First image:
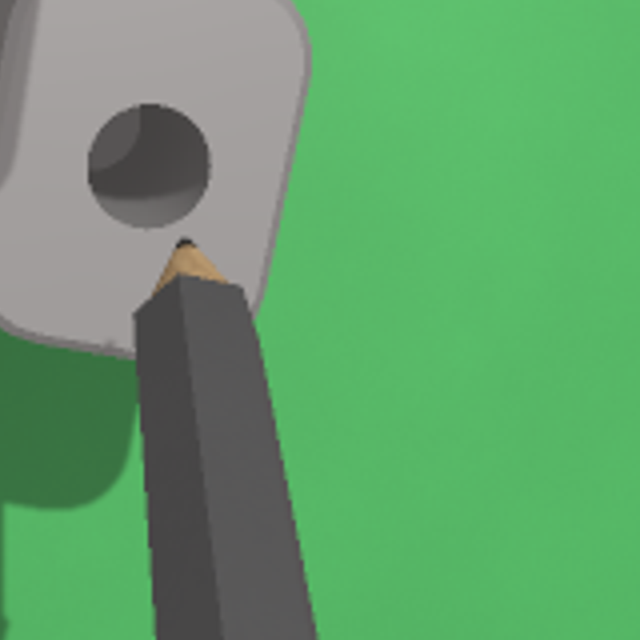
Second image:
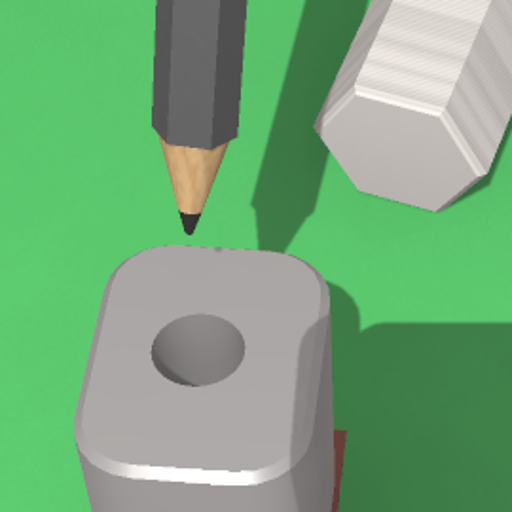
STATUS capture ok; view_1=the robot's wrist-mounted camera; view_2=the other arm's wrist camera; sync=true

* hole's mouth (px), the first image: [149, 166]
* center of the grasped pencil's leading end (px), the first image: [184, 242]
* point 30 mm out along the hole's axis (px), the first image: [223, 226]
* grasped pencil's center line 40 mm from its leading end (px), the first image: [224, 539]
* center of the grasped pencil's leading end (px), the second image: [189, 232]
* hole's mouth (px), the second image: [198, 349]
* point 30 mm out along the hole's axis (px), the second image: [177, 188]
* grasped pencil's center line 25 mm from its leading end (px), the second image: [199, 44]
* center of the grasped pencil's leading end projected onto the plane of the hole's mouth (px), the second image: [200, 328]
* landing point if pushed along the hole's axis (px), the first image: [143, 204]

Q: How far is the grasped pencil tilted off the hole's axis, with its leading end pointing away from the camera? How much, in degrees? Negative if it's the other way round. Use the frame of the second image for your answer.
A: -17.6

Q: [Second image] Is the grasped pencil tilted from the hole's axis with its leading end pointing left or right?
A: left

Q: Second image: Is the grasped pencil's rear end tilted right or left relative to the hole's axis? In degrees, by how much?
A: right, 9.1°

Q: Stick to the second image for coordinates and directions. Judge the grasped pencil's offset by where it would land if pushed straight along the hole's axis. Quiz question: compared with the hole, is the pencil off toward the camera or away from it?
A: Away from it

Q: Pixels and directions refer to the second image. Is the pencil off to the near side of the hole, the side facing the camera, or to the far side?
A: far
